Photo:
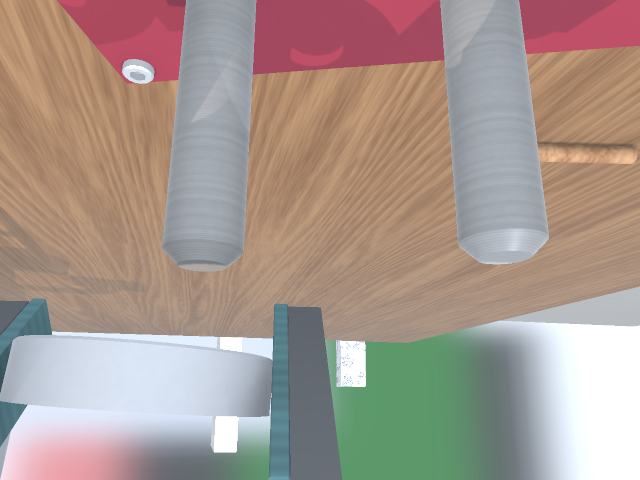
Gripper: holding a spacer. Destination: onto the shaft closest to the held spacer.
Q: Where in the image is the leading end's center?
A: [152, 351]
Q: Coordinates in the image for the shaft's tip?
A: [202, 265]
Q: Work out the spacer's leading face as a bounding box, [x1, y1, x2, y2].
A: [13, 334, 273, 362]
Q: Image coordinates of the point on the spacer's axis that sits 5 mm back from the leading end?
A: [145, 395]
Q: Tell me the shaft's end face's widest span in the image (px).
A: 50
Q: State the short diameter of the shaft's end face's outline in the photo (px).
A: 11
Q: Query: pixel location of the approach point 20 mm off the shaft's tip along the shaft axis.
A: [189, 433]
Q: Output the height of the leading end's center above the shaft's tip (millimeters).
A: 10.9
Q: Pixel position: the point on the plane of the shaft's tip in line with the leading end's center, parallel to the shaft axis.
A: [161, 261]
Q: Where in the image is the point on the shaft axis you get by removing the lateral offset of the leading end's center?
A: [195, 353]
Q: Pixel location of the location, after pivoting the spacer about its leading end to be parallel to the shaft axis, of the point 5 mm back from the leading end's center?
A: [147, 395]
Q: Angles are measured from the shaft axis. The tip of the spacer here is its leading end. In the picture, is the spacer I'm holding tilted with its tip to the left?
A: No
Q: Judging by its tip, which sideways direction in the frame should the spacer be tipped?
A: Left
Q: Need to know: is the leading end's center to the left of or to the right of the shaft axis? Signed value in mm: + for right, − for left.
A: -5.0
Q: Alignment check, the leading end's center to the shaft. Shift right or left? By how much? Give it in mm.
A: 5.0 mm right
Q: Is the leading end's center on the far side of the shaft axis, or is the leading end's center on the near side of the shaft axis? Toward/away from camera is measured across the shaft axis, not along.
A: near side
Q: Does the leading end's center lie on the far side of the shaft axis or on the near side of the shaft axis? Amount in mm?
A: 1.0 mm to the near side
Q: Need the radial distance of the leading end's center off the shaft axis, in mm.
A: 5.1
